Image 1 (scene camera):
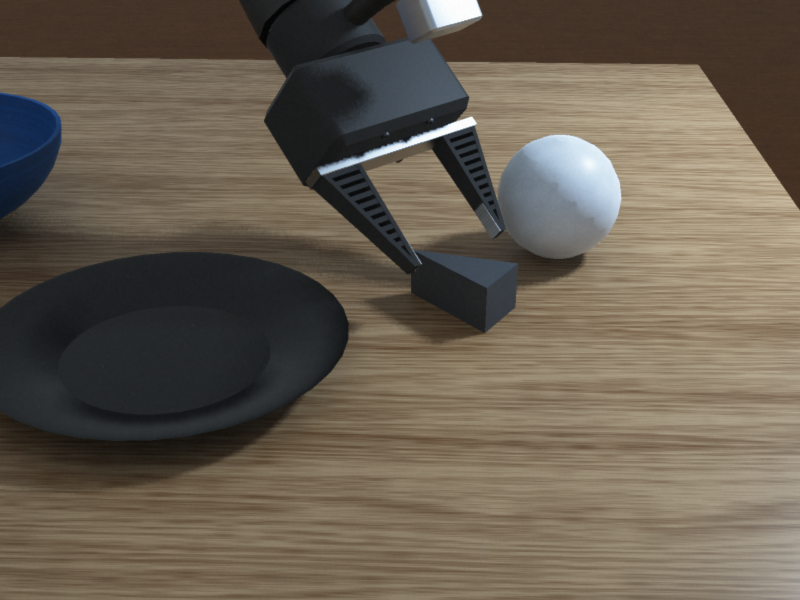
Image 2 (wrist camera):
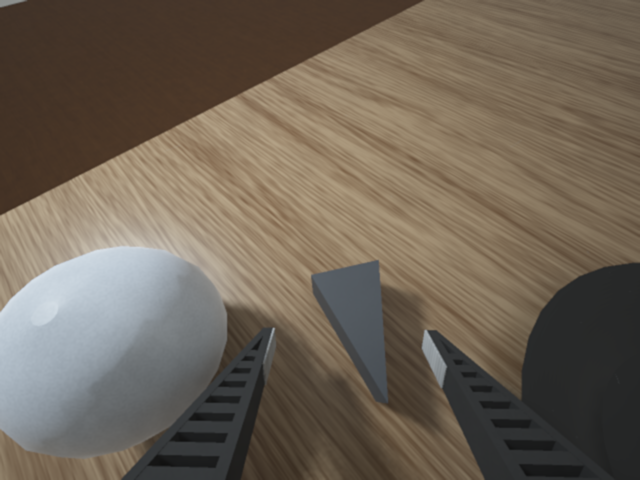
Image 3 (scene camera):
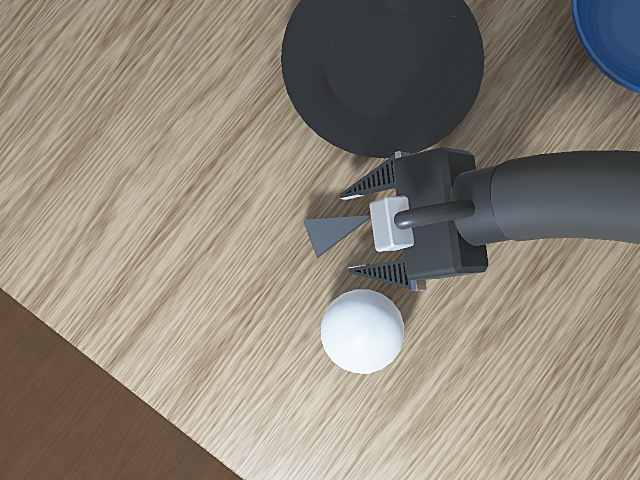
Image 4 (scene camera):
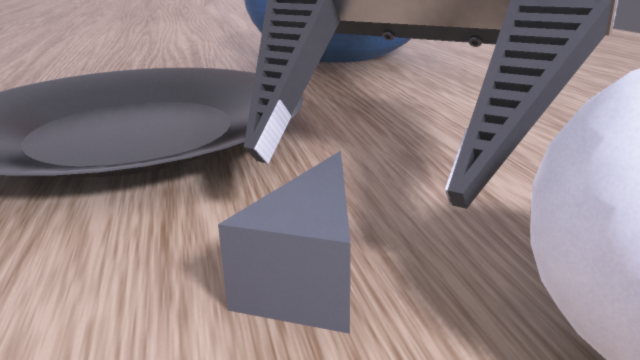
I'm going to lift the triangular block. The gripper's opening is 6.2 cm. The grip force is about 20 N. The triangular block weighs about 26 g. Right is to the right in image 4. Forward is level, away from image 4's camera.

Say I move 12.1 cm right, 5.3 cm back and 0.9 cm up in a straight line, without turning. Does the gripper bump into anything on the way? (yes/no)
yes
